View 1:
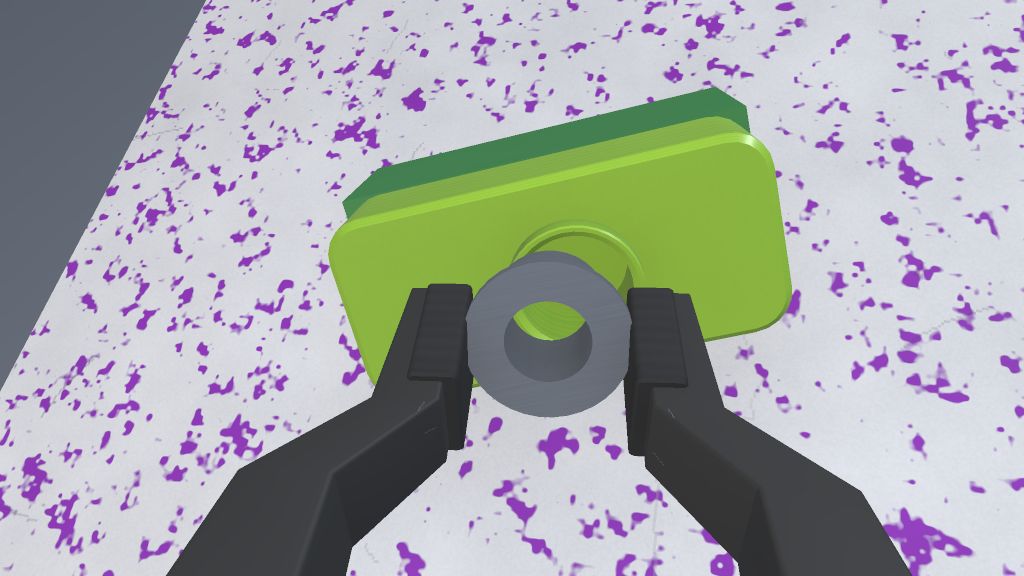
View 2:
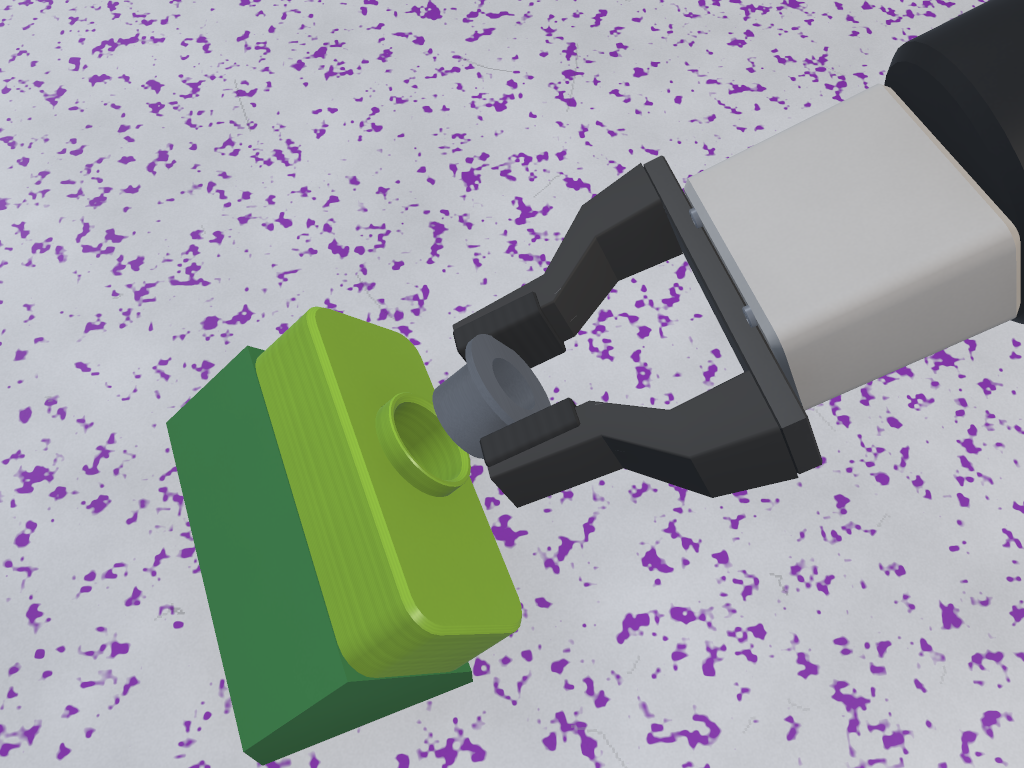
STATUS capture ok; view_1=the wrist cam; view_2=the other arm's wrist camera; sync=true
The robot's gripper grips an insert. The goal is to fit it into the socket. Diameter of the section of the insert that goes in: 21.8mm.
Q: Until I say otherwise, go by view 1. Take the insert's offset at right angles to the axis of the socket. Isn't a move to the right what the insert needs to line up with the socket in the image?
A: Yes
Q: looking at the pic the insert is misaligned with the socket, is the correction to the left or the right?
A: to the right
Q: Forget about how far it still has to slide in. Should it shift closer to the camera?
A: No
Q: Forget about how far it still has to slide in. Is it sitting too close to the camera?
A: Yes
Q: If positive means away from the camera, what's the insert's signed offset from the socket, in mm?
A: -3 mm
